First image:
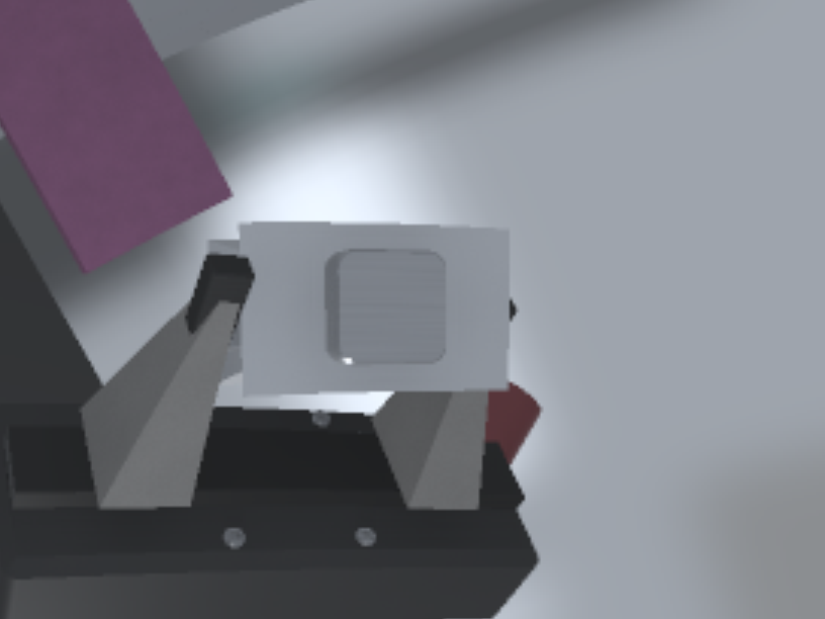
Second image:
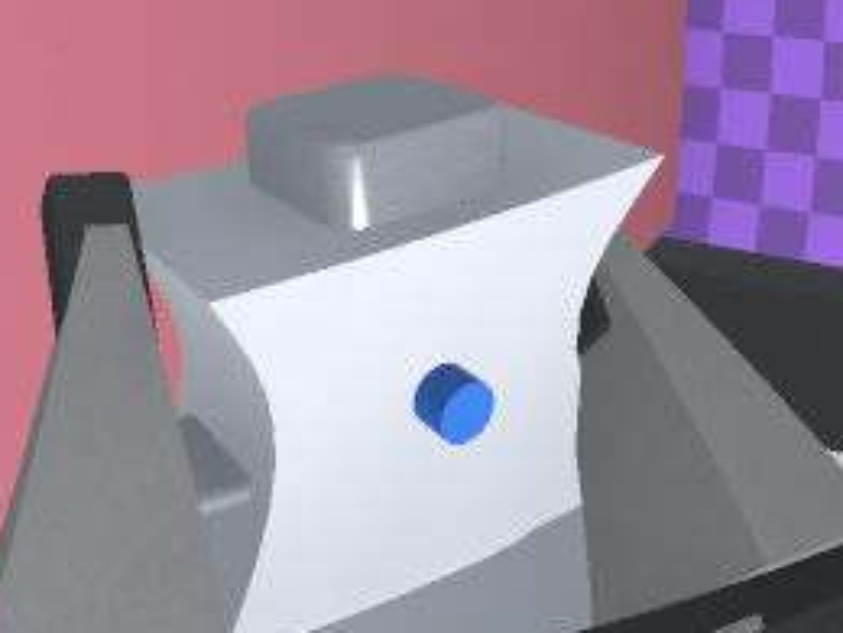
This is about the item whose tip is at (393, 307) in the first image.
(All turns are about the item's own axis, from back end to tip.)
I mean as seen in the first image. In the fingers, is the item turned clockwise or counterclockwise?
counterclockwise

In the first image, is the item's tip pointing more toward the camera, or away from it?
toward

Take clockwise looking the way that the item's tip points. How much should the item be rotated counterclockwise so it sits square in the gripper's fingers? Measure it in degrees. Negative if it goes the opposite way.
+6
